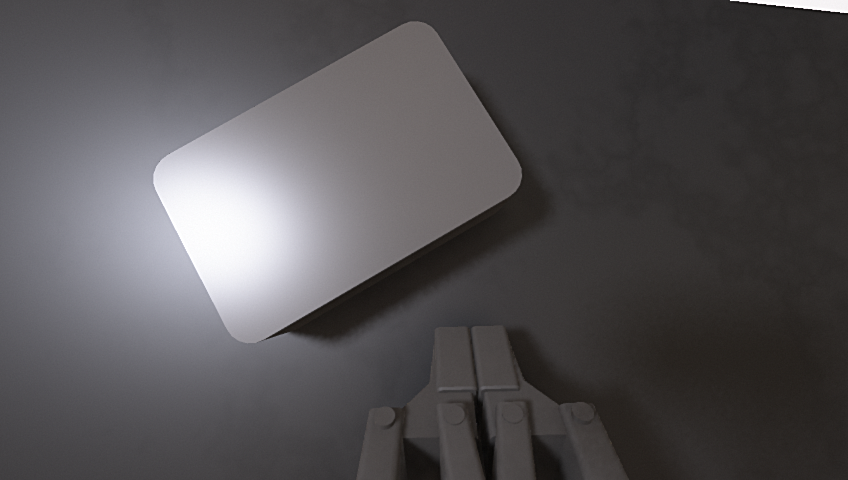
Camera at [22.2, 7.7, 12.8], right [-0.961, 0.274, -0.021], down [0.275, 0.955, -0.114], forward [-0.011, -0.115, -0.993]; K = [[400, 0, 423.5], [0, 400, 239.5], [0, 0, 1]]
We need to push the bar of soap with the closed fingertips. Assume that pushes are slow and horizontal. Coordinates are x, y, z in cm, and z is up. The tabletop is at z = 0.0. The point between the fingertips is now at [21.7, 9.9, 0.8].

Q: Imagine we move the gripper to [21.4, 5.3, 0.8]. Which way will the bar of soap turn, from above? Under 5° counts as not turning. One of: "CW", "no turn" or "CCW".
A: CCW
